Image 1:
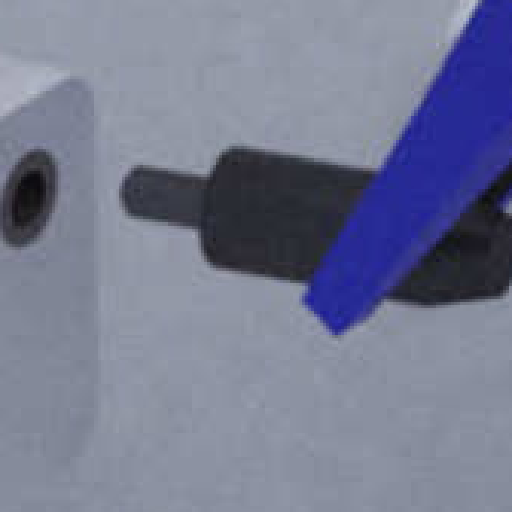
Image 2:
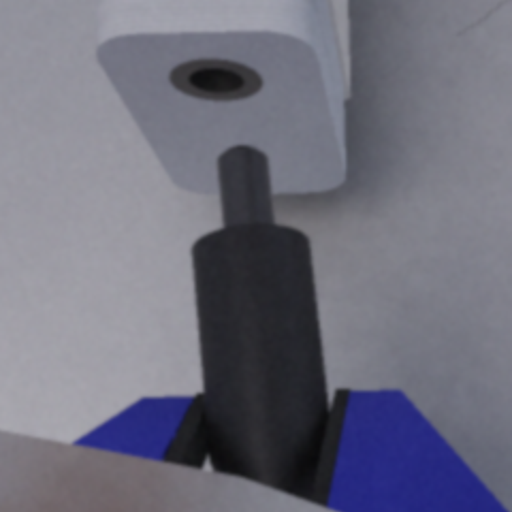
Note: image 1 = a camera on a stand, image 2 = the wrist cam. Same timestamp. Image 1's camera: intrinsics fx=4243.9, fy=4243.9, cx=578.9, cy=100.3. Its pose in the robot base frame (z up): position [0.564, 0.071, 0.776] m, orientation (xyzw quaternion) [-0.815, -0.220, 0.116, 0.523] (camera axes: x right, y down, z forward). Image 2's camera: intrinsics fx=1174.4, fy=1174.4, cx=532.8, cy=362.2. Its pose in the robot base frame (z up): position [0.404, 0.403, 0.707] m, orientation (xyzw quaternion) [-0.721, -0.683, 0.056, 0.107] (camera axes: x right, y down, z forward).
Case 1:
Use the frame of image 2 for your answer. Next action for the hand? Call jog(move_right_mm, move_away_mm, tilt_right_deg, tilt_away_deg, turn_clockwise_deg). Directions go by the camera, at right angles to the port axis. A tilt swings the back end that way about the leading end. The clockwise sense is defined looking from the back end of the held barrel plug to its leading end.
jog(-2.7, 2.9, -5, 4, 0)
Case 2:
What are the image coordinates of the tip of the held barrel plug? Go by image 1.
(128, 189)
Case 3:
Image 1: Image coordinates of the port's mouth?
(28, 198)
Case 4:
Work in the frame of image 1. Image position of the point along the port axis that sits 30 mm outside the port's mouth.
(284, 275)
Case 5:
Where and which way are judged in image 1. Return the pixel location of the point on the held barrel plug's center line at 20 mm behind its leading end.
(310, 222)
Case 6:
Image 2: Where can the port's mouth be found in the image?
(216, 80)
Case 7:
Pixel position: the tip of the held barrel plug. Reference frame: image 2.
(241, 153)
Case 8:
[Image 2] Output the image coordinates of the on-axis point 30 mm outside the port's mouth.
(216, 341)
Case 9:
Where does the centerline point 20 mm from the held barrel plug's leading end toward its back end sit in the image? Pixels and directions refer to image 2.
(259, 328)
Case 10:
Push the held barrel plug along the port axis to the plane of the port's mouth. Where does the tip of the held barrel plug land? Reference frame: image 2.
(241, 69)
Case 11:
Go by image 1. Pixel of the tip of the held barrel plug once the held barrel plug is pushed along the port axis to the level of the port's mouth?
(46, 165)
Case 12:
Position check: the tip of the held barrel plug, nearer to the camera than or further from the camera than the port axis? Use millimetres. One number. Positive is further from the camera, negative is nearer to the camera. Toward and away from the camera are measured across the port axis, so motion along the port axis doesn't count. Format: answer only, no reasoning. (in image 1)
1
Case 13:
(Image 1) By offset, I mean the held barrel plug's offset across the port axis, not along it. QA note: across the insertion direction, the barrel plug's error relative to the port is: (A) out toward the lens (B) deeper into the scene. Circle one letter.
B
